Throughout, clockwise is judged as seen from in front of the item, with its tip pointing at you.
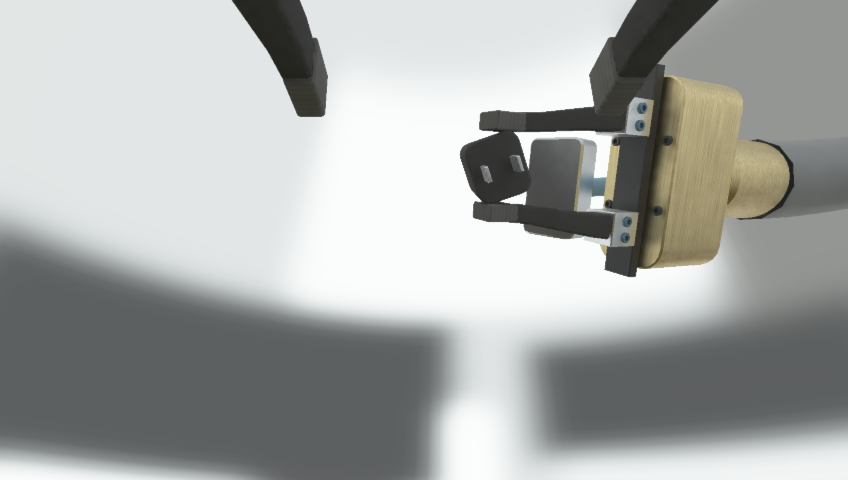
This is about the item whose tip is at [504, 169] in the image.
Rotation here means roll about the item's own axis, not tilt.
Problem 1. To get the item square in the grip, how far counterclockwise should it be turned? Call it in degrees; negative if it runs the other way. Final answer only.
-22.1

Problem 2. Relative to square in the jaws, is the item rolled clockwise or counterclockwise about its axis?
Counterclockwise
